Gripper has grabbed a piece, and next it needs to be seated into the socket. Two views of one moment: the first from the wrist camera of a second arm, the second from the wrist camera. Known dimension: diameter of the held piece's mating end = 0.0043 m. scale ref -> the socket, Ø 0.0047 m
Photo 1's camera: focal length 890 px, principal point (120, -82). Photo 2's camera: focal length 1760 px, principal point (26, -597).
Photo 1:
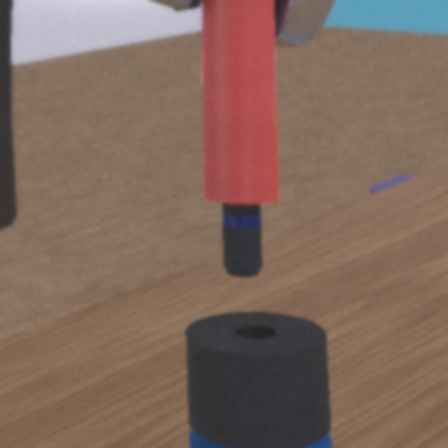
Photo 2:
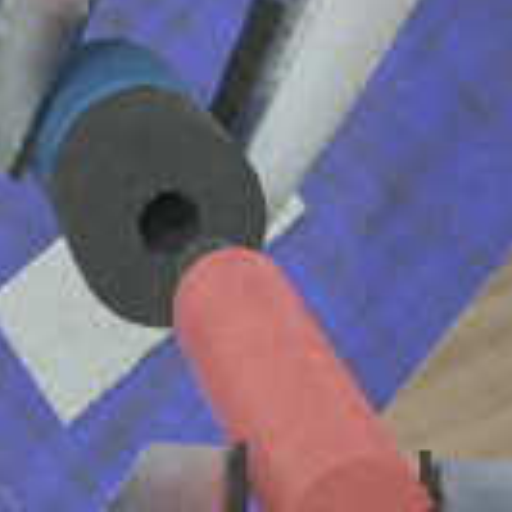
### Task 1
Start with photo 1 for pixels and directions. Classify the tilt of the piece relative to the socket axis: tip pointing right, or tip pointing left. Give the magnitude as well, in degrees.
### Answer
Left, 1°
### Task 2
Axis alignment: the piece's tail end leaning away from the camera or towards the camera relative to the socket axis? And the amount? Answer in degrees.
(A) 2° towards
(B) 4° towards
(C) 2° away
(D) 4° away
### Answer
C
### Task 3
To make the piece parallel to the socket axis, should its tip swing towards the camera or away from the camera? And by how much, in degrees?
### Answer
Away, 2°
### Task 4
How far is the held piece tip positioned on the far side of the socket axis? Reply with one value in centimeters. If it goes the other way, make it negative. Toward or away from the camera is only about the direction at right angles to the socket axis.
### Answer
0.0
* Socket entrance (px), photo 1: (255, 331)
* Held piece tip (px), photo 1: (242, 274)
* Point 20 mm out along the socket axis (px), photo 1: (247, 139)
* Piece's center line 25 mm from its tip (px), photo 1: (237, 40)
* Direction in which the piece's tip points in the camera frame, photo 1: [0.00, 0.98, -0.18]
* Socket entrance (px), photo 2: (170, 224)
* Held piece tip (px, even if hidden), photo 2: (204, 261)
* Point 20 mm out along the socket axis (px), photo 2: (250, 345)
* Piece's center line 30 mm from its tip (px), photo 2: (337, 496)
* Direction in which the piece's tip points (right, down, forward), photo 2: [-0.14, 0.06, 0.99]
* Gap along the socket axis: 0.6 cm
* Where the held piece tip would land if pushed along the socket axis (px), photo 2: (182, 230)
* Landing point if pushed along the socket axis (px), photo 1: (245, 331)
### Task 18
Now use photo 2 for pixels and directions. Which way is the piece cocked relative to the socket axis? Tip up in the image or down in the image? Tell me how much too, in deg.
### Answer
Up, 1°
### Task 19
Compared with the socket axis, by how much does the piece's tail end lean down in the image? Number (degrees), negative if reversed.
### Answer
1
